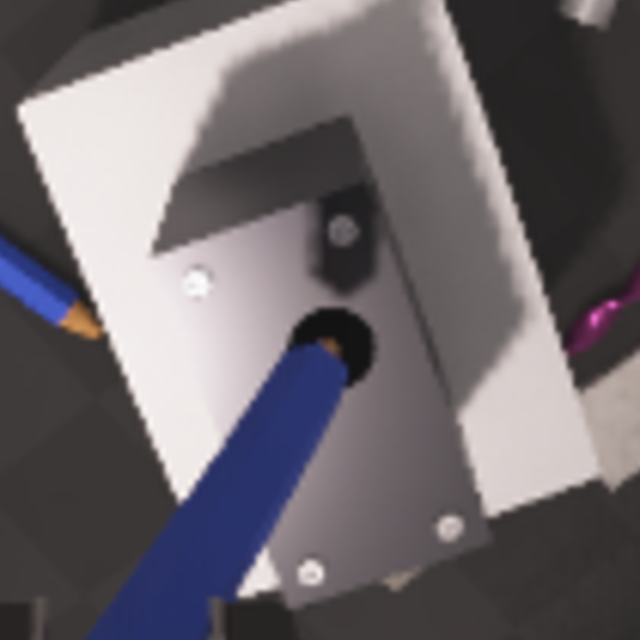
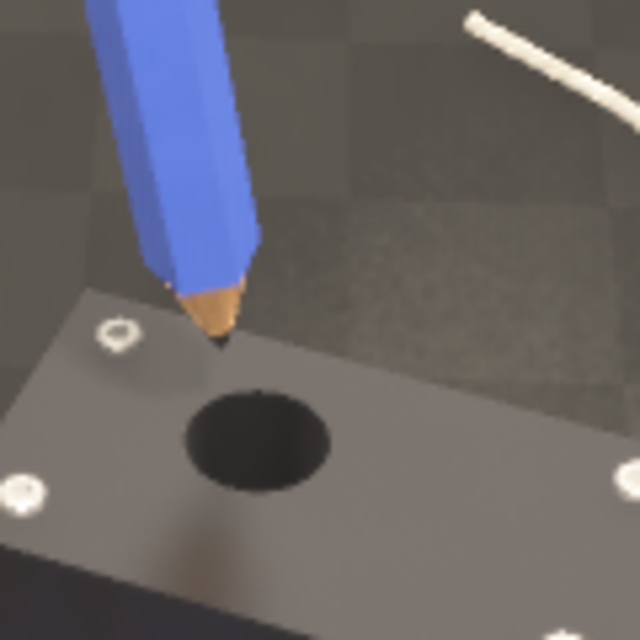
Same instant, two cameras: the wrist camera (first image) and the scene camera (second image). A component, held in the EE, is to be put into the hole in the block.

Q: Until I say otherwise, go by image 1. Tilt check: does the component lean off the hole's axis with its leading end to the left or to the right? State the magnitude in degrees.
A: 13° right

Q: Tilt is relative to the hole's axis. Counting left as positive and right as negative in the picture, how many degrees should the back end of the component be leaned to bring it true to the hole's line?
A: -13°

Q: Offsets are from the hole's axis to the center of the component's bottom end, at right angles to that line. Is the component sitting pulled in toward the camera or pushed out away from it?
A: Pulled in toward the camera, 4 mm.
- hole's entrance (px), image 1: (331, 349)
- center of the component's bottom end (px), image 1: (332, 342)
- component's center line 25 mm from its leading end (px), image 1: (290, 413)
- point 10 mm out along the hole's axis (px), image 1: (333, 374)
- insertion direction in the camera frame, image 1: [0.11, -0.15, 0.98]
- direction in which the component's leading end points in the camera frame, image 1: [0.33, -0.16, 0.93]
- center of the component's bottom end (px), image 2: (221, 344)
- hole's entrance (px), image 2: (257, 440)
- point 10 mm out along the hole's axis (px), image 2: (260, 356)
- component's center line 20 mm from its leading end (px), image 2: (191, 198)
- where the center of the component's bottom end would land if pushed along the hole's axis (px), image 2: (219, 418)
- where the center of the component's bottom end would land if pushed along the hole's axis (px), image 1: (331, 321)

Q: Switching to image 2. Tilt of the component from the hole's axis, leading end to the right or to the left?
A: right
